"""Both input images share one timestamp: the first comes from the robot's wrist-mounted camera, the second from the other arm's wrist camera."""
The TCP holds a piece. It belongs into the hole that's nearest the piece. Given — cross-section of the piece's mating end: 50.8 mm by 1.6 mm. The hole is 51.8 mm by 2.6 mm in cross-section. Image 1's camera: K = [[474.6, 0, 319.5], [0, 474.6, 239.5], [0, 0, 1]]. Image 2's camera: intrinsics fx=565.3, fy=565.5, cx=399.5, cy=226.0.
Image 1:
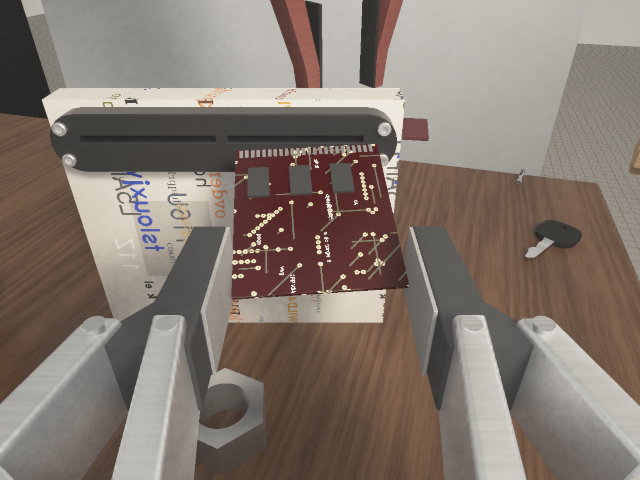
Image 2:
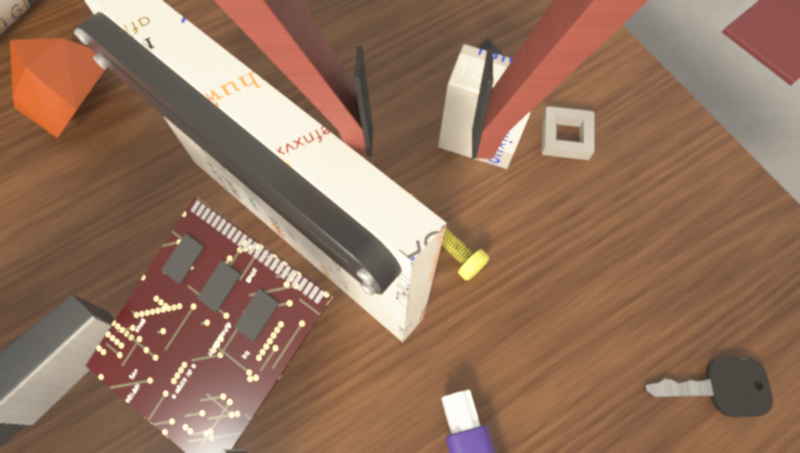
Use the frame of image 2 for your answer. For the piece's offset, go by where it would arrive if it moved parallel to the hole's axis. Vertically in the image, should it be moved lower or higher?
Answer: Higher

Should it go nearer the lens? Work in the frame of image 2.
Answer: No

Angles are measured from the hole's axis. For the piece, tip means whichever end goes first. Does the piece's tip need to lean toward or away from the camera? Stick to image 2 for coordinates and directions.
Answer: It needs to lean away from the camera.

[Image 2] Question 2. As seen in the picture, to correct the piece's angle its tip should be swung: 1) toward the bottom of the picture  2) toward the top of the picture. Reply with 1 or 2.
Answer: 1

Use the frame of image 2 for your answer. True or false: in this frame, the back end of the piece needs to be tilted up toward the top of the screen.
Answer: True

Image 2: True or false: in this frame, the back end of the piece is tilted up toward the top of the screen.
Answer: False
